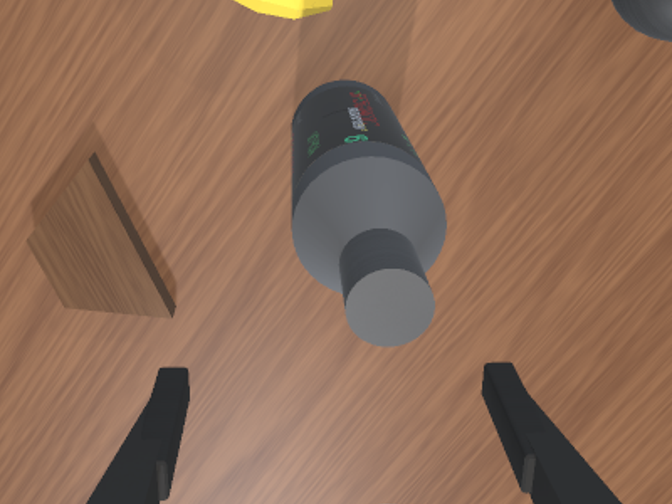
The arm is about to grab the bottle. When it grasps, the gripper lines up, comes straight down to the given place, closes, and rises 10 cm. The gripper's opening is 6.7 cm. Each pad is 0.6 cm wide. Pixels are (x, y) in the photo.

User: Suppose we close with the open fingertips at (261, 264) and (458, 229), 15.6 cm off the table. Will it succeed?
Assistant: No
